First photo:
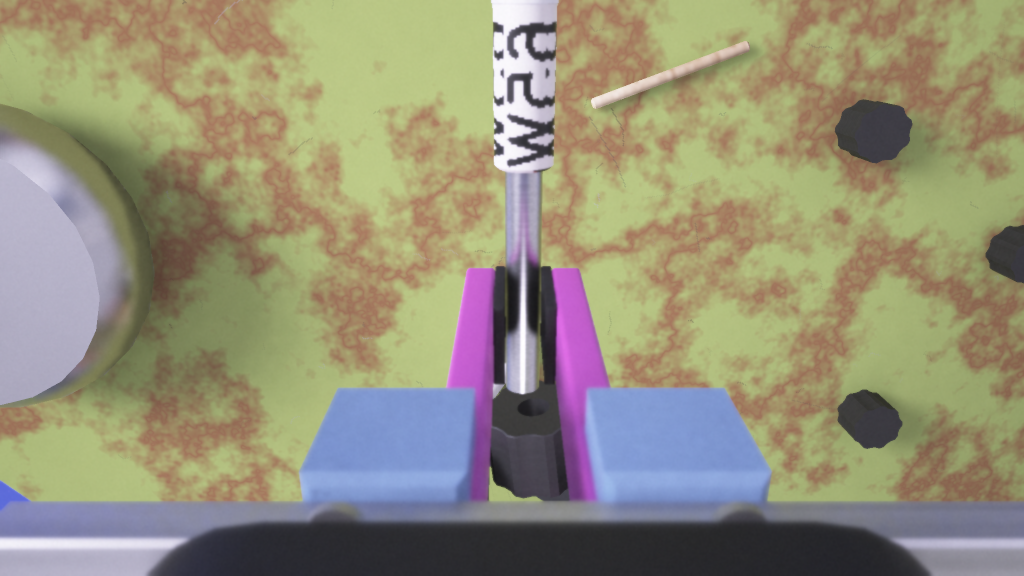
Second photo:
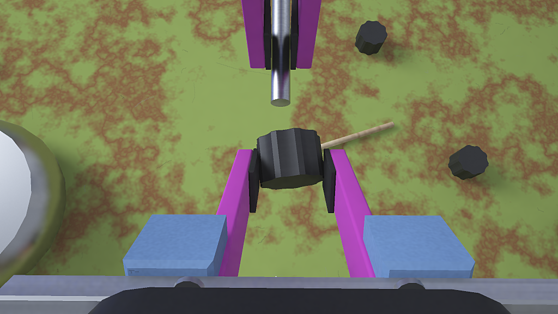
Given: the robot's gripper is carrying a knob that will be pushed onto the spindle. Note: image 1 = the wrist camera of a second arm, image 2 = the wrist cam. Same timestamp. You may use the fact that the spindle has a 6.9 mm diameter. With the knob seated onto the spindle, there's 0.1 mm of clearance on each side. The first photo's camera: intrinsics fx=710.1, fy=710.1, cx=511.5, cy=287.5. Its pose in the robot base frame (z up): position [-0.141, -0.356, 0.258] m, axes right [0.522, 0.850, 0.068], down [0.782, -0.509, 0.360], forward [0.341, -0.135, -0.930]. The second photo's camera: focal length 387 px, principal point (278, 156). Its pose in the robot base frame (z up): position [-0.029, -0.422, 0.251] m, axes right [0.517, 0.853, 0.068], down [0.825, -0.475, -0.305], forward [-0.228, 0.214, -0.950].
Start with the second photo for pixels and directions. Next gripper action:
Tilt the knob's tail end 6° to the left, pivoting on its leading end. Move the knob 3 mm to the left and 8 mm nearer to the camera. Then push it straight on.
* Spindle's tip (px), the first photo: (522, 384)
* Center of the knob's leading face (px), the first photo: (533, 407)
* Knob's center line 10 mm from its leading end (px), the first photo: (537, 444)
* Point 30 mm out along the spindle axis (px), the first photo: (521, 501)
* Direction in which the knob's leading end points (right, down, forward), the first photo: [-0.11, -0.91, -0.40]
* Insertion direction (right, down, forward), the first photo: [0.00, -0.92, -0.39]
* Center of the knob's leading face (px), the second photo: (287, 138)
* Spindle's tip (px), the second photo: (280, 102)
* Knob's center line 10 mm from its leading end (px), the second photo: (290, 165)
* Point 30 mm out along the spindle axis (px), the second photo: (280, 188)
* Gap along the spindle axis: 10 mm
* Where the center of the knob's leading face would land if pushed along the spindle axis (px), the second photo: (287, 111)
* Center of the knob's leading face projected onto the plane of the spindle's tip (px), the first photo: (533, 365)
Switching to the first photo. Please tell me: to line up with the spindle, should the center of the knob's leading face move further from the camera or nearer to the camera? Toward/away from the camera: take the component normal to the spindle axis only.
Nearer
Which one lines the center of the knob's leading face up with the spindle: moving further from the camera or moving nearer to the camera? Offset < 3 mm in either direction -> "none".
Nearer
